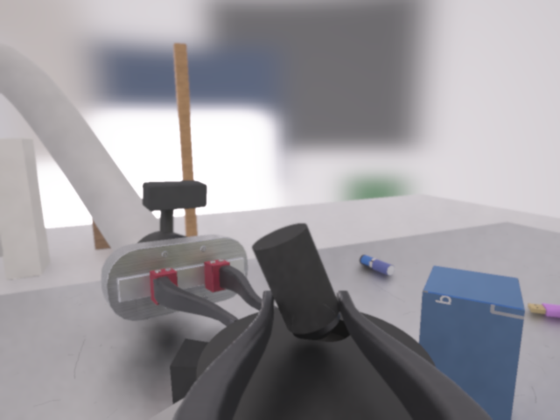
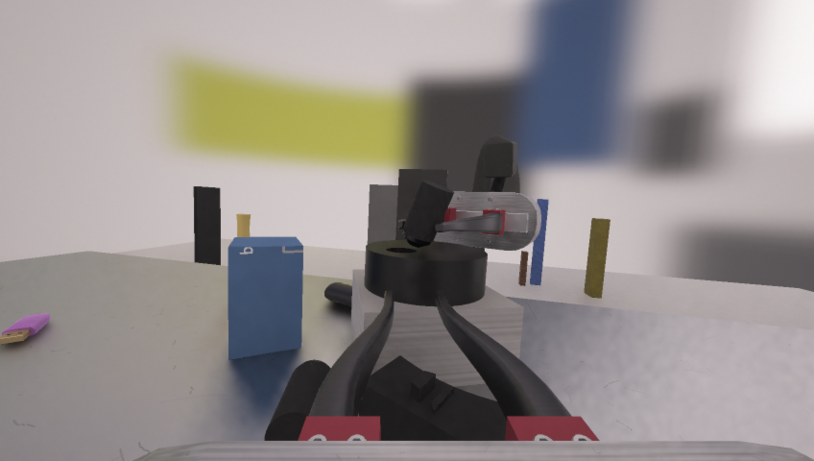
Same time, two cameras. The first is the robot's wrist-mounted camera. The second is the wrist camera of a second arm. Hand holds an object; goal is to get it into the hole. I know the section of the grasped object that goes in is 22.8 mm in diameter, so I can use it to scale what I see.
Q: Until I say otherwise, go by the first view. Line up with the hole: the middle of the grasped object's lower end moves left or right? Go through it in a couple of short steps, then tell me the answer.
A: Lower end at (320, 332), hole at (326, 328)
Gap along the axis ≈ 4.1 mm
Pushed straight in, it lands at (320, 341)
Its miss has a component of 6.4 px left
Scale that way ≈ 2.19 px/mm
Offset = 6.4 / 2.19 = 2.9 mm
Answer: right

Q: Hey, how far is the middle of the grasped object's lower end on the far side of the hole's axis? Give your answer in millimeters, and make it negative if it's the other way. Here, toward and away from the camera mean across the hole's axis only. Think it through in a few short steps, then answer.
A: The first view: lower end at (320, 332), hole at (326, 328)
The second view: lower end at (414, 244), hole at (401, 250)
Let g be the gap along the axis, d the offset away from the first view's camera, and s the offset to the right in the first view
s ≈ -2.9 mm
In the first view it looks -1.9 mm out along the axis: 0.87 g + 0.49 d = -1.9
In the second view it looks 5.2 mm out along the axis: 0.99 g - 0.13 d + 0.11 s = 5.2
Solving: g = 4.1 mm, d = -11.2 mm
Answer: -11.2
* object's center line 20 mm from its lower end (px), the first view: (303, 293)
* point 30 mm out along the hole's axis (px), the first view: (327, 268)
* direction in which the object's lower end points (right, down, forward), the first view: [0.38, 0.91, 0.18]
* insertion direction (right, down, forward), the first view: [0.01, 0.98, 0.19]
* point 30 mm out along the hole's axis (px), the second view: (403, 210)
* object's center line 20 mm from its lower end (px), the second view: (423, 220)
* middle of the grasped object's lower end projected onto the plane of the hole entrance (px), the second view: (413, 249)

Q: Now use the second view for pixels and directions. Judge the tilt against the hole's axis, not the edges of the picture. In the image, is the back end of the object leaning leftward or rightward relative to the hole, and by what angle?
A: Rightward, 18°

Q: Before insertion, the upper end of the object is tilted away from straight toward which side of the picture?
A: Right
